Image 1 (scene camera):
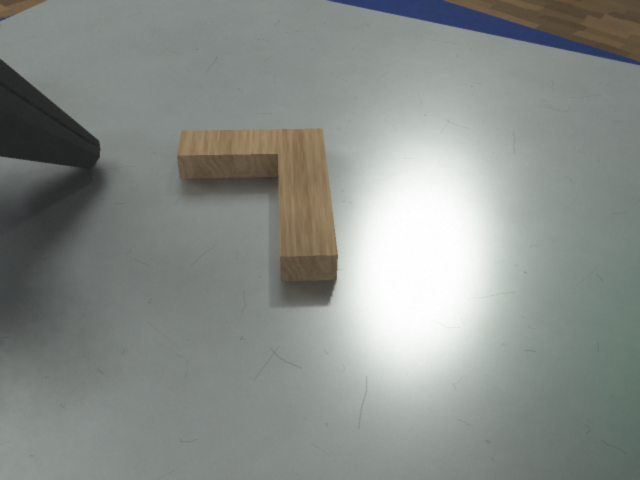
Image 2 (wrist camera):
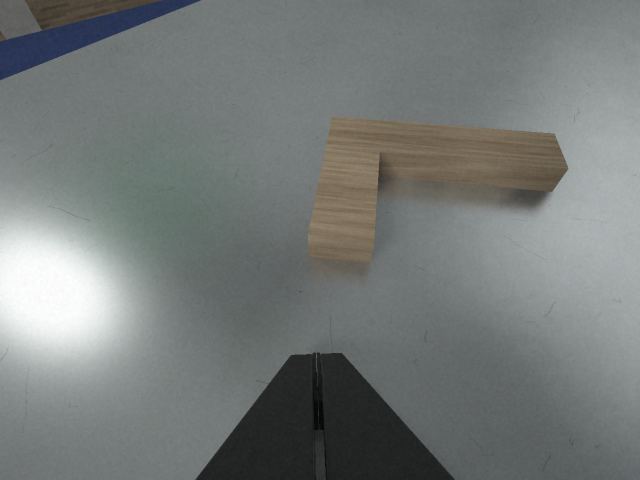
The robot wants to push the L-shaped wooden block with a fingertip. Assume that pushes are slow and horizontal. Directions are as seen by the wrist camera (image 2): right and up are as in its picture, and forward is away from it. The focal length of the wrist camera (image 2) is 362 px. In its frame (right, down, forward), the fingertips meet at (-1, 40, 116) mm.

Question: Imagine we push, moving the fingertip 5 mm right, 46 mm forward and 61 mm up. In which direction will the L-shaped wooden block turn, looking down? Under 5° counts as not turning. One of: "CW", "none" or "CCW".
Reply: CW
